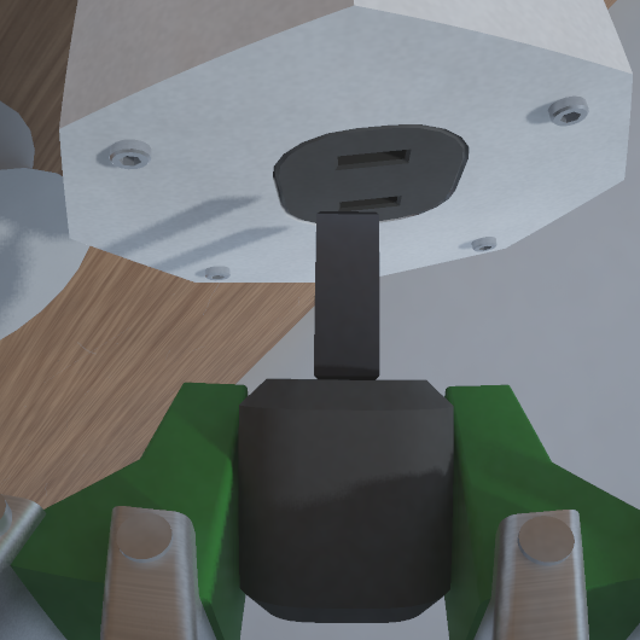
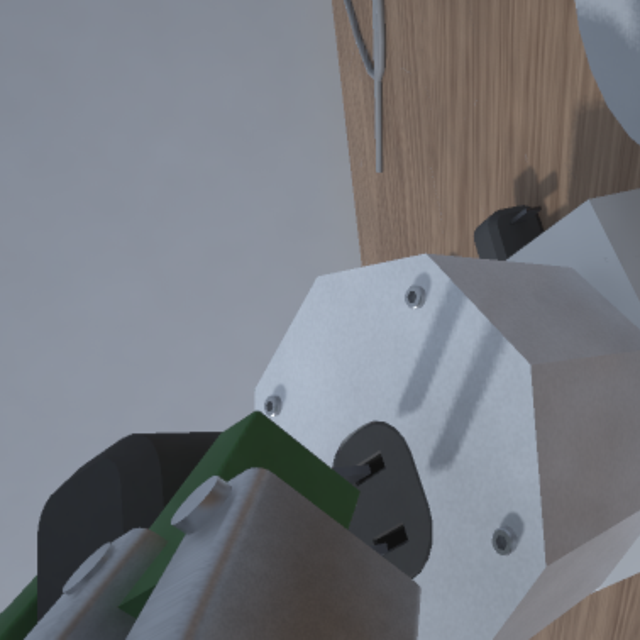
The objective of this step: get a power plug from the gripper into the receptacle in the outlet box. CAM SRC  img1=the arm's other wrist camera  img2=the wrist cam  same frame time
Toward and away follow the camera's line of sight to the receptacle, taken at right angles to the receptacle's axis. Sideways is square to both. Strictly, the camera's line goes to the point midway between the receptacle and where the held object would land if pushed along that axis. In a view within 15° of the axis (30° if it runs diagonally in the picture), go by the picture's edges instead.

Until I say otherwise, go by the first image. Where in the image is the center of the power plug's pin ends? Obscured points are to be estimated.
x=347, y=227

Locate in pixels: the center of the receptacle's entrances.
x=370, y=183

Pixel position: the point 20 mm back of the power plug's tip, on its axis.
x=346, y=409

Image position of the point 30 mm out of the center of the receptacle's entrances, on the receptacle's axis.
x=404, y=444

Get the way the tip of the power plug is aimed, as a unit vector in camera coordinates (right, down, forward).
[0.01, -0.97, 0.22]

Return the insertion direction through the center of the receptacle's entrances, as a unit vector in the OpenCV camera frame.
[-0.11, -0.94, 0.32]

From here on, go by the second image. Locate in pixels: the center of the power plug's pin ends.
x=366, y=514

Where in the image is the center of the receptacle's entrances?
x=379, y=503

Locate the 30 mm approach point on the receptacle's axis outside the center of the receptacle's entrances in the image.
x=196, y=563

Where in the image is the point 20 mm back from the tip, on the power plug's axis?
x=252, y=534

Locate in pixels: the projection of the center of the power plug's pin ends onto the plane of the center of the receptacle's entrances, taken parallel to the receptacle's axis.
x=394, y=505

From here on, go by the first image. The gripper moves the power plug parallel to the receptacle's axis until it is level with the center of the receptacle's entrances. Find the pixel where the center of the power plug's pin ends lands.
x=342, y=181

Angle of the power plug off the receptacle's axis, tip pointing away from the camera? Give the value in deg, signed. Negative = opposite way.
-5

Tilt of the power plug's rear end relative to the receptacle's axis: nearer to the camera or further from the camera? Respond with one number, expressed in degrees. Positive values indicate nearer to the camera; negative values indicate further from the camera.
-5

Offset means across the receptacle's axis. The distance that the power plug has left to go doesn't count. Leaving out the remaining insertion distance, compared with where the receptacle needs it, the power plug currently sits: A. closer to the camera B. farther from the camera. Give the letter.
A

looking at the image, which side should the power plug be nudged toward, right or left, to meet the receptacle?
right

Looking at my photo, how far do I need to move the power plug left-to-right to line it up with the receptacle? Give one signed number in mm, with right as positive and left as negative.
+3.2 mm

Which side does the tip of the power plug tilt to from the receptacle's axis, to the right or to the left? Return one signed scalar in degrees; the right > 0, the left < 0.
7

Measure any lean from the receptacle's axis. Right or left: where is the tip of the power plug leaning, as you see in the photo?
right

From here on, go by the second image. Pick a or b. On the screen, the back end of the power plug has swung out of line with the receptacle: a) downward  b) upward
b
